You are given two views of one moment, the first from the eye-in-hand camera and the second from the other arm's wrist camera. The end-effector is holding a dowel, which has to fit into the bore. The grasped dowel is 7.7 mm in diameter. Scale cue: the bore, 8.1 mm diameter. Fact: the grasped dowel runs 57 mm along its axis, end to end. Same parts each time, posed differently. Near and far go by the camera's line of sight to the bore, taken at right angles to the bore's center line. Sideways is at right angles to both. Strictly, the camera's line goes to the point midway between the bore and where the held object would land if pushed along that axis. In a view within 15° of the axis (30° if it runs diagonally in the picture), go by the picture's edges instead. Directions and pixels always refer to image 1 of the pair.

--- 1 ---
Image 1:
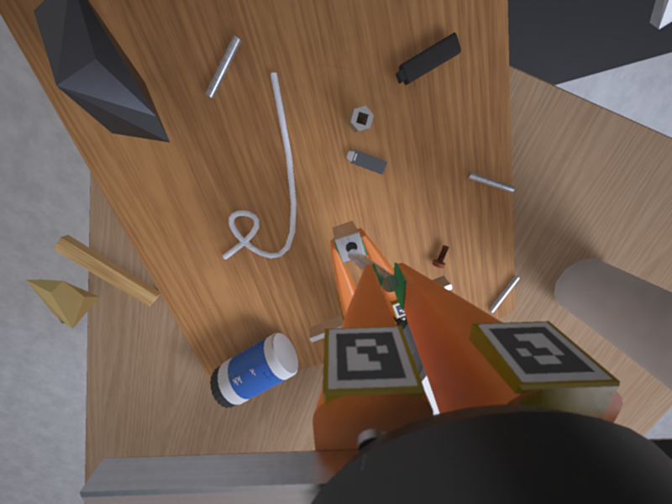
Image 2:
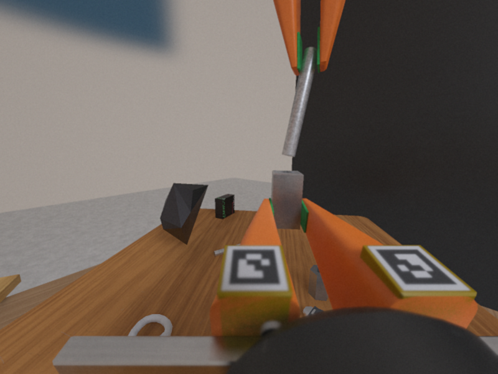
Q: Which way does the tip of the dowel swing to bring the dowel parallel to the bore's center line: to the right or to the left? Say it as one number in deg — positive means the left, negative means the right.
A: -11
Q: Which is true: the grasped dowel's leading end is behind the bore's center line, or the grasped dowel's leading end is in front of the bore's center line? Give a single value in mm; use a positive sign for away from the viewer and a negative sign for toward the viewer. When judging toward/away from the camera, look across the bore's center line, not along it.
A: 1.6
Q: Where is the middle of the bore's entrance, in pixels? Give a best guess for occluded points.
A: (351, 247)
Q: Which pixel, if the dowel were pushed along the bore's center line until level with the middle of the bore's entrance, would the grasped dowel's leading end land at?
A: (351, 249)
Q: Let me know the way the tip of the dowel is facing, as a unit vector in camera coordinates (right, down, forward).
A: [-0.21, -0.20, 0.96]
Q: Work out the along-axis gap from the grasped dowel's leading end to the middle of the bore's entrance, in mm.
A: 9.7 mm

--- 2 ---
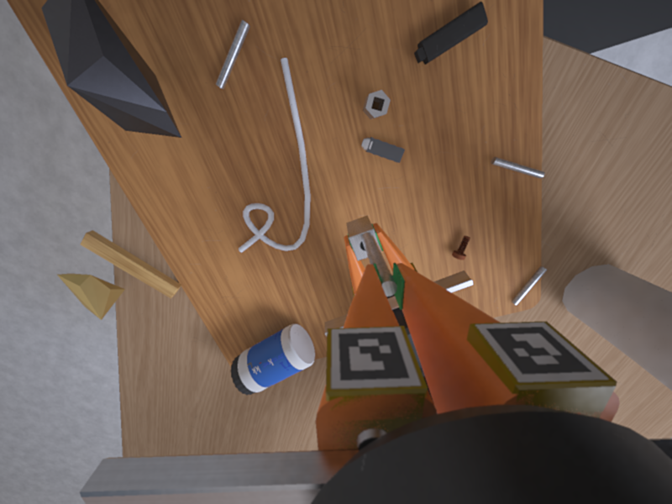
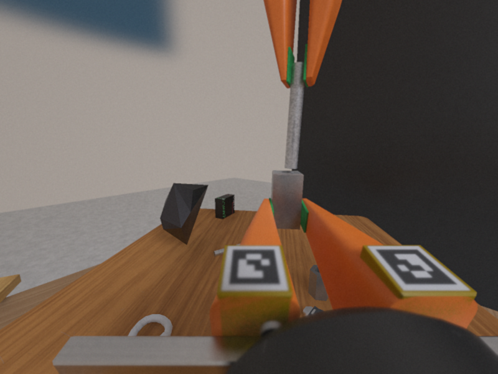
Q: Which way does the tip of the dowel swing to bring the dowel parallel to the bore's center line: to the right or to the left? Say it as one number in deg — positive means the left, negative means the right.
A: -1
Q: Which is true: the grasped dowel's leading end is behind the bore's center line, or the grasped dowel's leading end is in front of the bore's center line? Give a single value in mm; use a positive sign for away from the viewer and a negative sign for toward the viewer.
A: -5.1
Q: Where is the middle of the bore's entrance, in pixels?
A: (366, 245)
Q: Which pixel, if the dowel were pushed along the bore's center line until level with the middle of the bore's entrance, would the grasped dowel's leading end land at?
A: (367, 236)
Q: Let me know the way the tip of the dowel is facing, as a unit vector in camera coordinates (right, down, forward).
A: [-0.05, -0.43, 0.90]
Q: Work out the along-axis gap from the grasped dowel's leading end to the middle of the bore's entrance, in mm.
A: 1.9 mm
